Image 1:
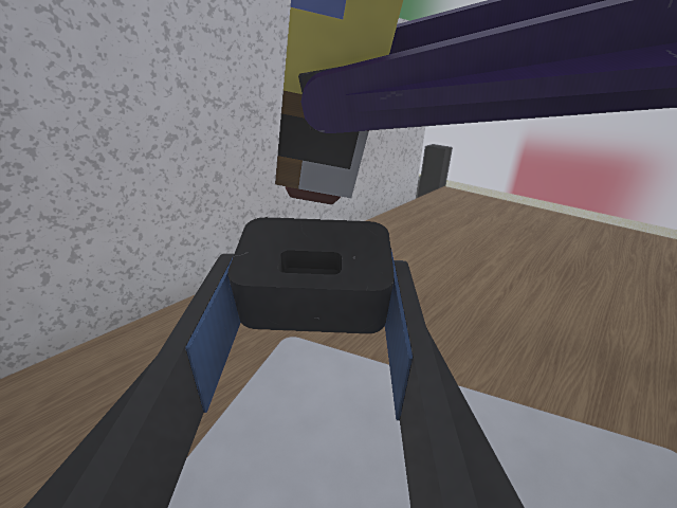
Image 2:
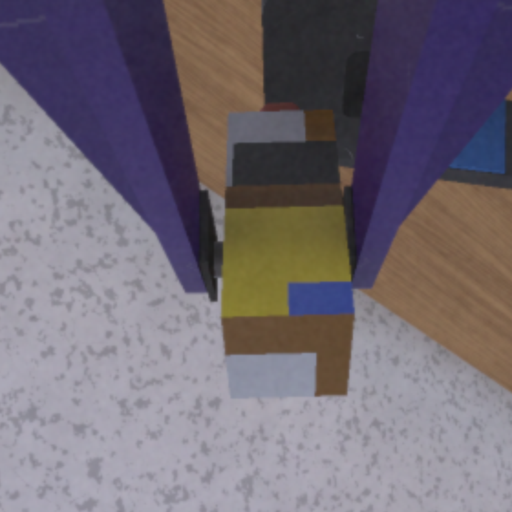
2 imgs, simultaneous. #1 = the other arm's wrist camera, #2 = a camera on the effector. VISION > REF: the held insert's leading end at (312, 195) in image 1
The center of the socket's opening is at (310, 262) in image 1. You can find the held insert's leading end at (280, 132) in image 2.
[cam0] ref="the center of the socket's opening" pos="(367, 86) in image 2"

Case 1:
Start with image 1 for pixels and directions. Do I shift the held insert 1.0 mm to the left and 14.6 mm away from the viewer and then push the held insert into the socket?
Not yet. That move goes the wrong way. Tilt the held insert's back end 9.6 deg to the left, pivoting on its leading end. Move the held insert 1.0 mm to the left and 14.6 mm toward the viewer. Then guide it straight in.
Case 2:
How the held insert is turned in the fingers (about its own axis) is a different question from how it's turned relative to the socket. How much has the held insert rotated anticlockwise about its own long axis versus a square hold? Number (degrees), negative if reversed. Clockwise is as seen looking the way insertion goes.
0.0
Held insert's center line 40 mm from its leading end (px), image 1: (345, 5)
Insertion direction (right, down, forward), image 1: [-0.03, 0.74, 0.67]
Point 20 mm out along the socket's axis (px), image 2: (378, 181)
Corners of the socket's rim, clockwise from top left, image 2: (347, 51), (397, 50), (386, 117), (341, 117)
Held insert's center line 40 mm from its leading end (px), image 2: (287, 333)
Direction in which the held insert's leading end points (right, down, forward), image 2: [-0.02, -0.75, 0.66]
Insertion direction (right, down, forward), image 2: [-0.02, -0.85, 0.52]
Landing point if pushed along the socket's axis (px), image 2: (279, 90)
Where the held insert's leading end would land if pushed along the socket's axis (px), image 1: (313, 224)
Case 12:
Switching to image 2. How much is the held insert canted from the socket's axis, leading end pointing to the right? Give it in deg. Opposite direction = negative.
-1.0
